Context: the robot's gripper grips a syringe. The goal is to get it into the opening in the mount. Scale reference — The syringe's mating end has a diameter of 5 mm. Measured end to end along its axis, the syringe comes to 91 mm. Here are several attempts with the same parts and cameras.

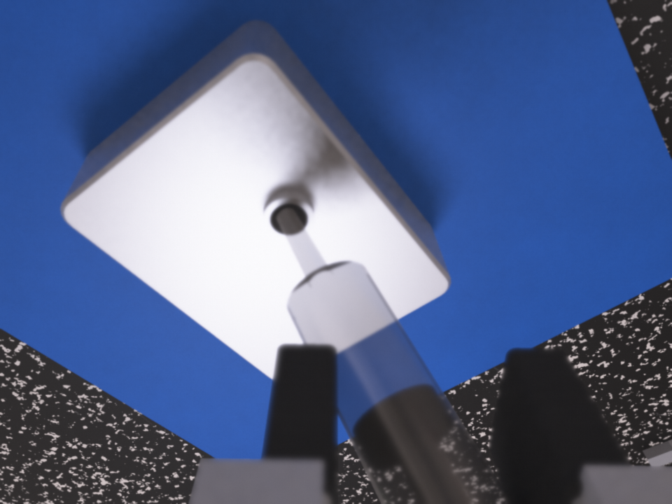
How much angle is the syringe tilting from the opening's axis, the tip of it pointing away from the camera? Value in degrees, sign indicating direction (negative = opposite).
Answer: -13
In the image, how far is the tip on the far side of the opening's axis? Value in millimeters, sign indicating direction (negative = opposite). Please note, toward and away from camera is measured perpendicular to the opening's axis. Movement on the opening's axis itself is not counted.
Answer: -1.8
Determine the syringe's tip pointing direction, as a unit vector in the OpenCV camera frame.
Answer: [-0.42, -0.71, 0.57]
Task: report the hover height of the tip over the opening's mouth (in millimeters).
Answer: 1.0 mm

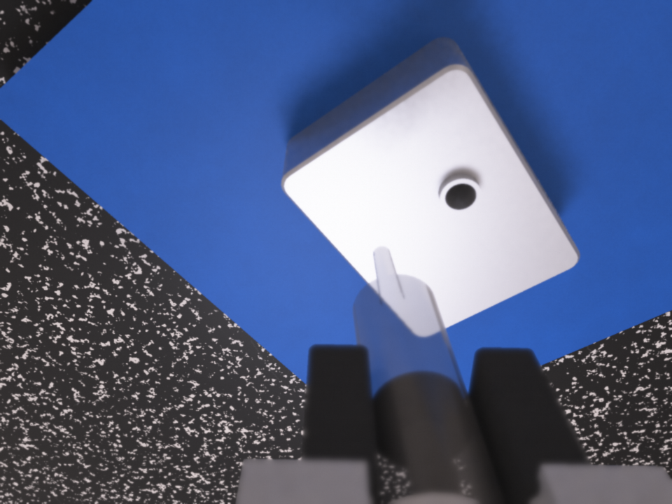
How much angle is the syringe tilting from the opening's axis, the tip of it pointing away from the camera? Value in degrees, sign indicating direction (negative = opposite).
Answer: 5
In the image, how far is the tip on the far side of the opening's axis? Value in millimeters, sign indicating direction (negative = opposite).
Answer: -5.9
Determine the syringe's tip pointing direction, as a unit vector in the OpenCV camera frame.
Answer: [-0.05, -0.51, 0.86]
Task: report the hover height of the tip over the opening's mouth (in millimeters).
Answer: 24.8 mm

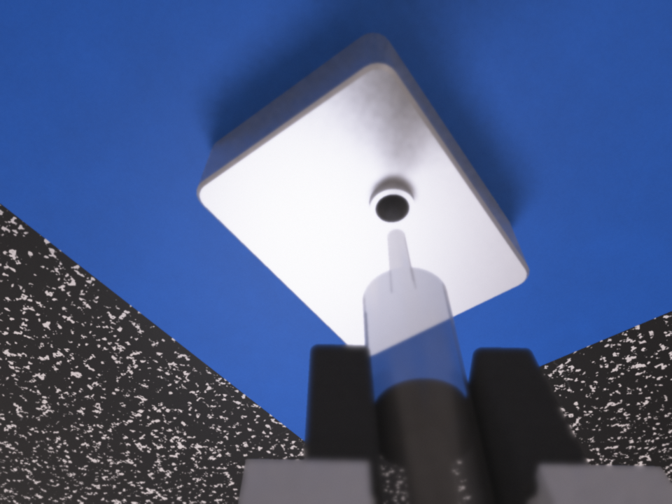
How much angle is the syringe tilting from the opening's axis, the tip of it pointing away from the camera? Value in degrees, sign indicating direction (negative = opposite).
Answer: 0
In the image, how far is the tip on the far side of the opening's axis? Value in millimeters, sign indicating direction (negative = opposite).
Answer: 0.0
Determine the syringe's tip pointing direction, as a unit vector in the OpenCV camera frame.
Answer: [0.01, -0.61, 0.79]
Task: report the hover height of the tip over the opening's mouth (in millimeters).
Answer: 11.1 mm
